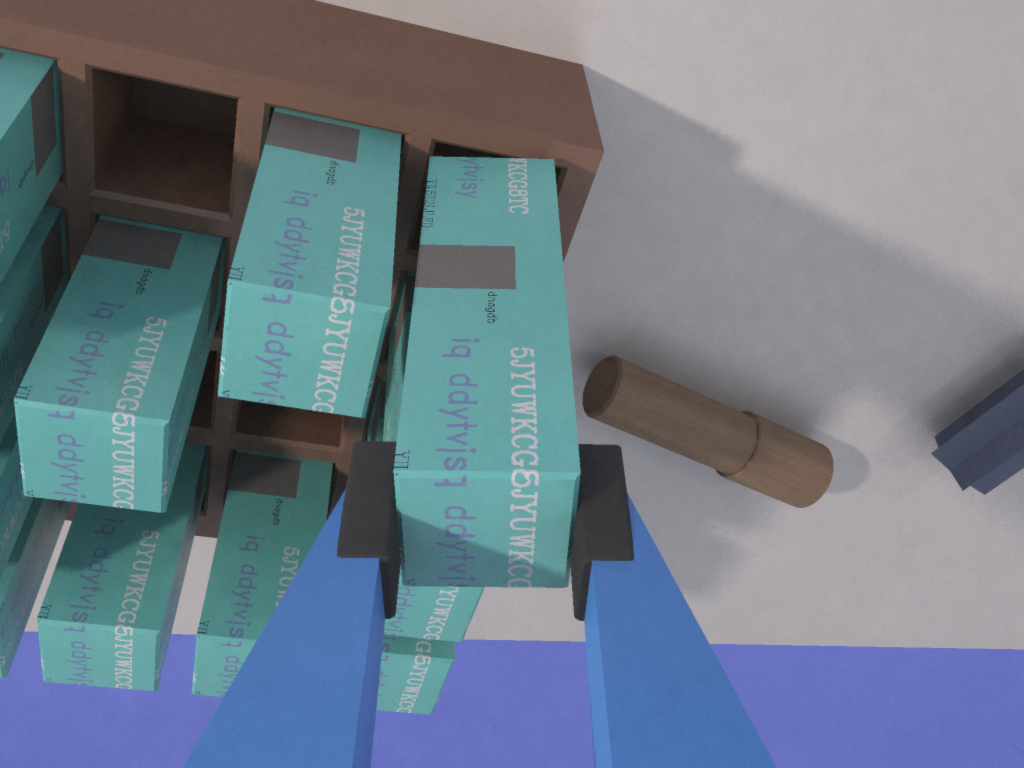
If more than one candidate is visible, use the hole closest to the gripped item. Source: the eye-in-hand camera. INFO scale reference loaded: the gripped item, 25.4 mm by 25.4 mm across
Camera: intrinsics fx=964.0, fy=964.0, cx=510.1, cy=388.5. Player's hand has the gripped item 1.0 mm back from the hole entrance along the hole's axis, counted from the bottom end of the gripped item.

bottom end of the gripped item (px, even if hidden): [491, 210]
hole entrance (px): [484, 212]
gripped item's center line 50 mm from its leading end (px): [488, 359]
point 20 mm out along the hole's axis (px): [487, 266]
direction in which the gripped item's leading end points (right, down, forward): [-0.01, -0.66, 0.75]
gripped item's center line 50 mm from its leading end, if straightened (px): [502, 364]
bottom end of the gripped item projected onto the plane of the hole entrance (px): [491, 207]
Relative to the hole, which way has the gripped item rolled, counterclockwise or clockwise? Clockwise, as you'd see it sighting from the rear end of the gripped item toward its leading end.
counterclockwise
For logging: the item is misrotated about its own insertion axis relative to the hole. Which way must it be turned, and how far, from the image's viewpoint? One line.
clockwise 13.5 degrees
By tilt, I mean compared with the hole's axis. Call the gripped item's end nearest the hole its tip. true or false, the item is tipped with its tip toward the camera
false
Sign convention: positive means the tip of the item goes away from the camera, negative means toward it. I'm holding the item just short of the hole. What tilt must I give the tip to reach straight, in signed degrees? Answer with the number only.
-1.5
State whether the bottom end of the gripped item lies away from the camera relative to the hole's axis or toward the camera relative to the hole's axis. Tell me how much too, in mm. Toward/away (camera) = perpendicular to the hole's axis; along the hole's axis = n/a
toward, 1.1 mm
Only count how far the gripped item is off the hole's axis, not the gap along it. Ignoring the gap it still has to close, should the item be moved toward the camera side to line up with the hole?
No
